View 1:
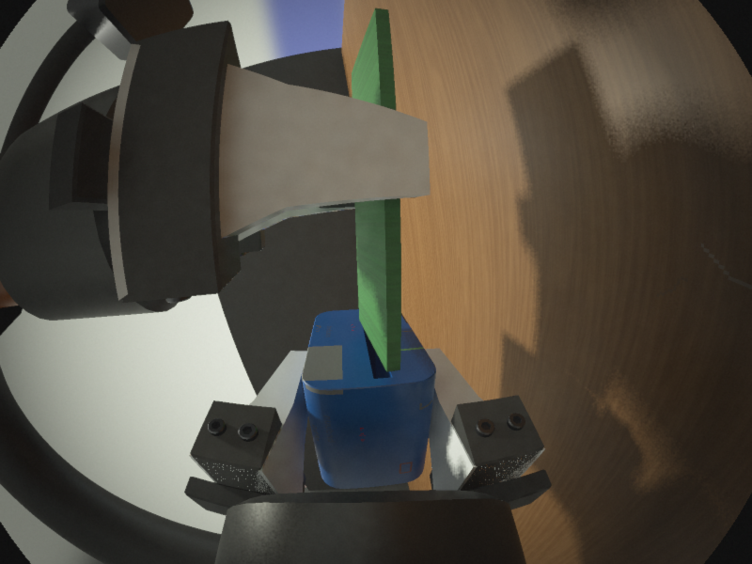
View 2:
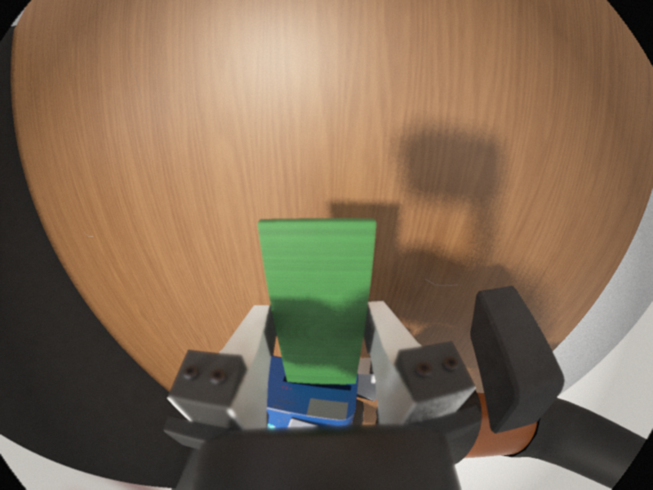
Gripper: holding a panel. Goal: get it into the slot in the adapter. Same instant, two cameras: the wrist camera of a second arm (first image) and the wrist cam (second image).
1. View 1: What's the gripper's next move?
Roll the panel 7° clockwise, as seen from its rear end. Move the panel 0.5 mm to the left and 2.6 mm away from the viewer. Then slide it straight in.
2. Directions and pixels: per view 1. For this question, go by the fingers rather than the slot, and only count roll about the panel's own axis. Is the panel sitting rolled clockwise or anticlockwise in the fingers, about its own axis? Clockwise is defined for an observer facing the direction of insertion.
Clockwise
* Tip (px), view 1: (375, 340)
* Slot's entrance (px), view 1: (374, 345)
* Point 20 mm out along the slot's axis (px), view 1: (372, 285)
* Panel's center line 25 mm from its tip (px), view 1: (373, 260)
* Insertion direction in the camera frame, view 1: [0.03, 0.97, 0.23]
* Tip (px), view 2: (321, 381)
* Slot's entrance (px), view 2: (316, 383)
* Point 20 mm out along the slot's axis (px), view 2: (315, 364)
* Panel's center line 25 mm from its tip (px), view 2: (320, 356)
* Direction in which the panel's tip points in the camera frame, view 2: [0.02, 0.89, 0.46]
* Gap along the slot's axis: 2.8 mm
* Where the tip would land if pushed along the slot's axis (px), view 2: (321, 383)
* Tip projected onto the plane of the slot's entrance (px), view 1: (376, 348)
